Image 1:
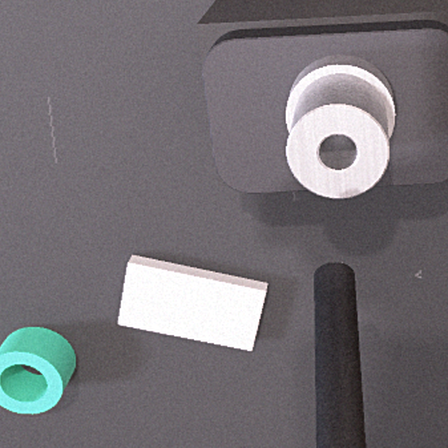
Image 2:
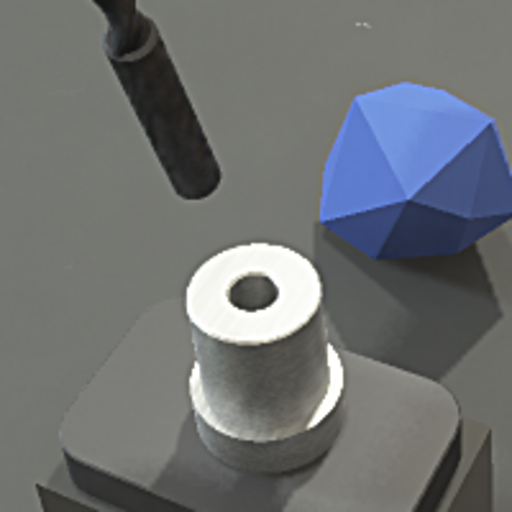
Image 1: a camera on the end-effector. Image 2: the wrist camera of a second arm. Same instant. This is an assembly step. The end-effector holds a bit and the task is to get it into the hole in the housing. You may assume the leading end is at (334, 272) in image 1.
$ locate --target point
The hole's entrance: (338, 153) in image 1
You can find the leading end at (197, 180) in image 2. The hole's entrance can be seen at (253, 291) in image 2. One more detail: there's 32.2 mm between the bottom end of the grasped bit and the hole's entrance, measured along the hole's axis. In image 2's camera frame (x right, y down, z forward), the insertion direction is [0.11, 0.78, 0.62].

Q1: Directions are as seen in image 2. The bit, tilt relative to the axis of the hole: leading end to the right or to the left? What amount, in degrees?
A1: right, 8°
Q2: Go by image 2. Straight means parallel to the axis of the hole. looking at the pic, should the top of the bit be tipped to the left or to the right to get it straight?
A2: right
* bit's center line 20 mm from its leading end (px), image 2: (162, 107)
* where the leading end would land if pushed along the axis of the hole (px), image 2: (222, 330)
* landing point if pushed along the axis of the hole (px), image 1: (339, 193)
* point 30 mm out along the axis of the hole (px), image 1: (333, 220)
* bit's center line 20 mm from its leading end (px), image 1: (338, 369)
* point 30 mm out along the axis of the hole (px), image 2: (233, 152)
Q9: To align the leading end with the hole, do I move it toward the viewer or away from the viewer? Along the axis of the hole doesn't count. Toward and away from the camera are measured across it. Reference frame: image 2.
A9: away
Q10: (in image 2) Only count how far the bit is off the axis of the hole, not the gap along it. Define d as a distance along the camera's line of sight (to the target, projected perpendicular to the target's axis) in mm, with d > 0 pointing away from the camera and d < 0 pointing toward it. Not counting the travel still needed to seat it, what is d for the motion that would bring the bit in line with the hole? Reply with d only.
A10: 7.4
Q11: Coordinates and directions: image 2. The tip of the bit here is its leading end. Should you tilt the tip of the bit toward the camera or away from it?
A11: toward
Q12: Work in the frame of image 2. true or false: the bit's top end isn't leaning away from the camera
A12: true
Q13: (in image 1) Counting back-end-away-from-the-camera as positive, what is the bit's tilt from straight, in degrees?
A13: 17 degrees
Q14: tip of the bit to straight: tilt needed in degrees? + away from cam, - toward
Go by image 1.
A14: +17°
